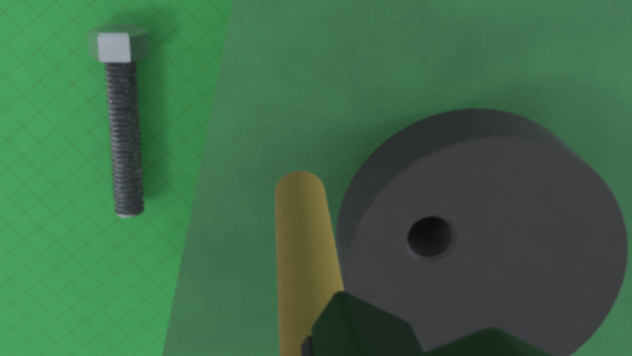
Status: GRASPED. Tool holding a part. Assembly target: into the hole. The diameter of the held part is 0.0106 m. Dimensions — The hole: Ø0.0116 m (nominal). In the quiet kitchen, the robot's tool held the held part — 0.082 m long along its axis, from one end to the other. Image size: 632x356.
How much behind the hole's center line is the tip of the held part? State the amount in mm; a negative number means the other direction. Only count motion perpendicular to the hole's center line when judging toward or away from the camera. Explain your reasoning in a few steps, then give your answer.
Tip at (299,191), hole at (430,238)
Gap along the axis ≈ 21.3 mm
Pushed straight in, it lands at (295,155)
Its miss has a component of 119.0 px toward the viewer
Scale that way ≈ 3.69 px/mm
Offset = 119.0 / 3.69 = 32.2 mm
So: -32.2
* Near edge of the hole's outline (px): (425,219)
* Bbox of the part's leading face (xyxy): [281, 175, 317, 207]
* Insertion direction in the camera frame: [-0.07, -0.35, 0.93]
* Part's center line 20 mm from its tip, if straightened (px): (304,233)
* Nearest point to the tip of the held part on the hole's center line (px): (450,282)
